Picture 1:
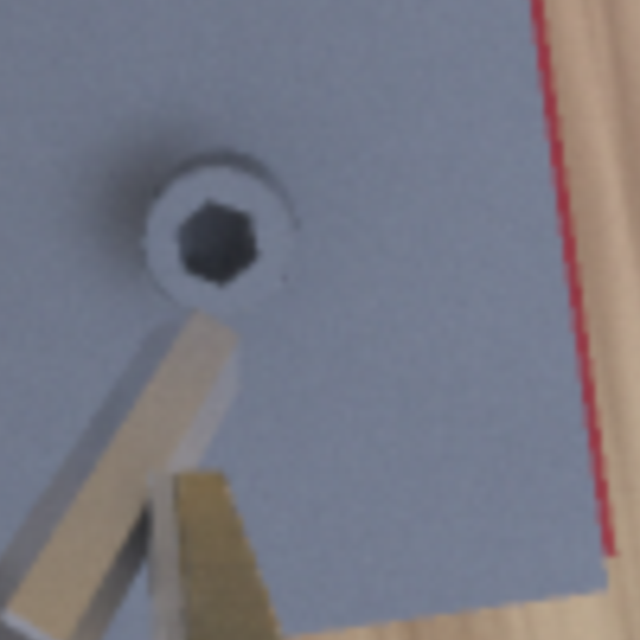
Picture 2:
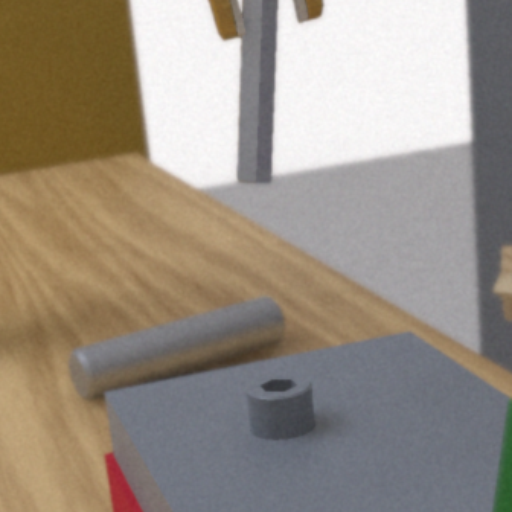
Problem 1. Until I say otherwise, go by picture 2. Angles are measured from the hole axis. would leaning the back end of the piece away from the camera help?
no

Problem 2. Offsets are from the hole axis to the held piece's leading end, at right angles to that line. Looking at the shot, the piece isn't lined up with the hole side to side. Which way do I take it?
Right

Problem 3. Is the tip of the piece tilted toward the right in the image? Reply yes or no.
no
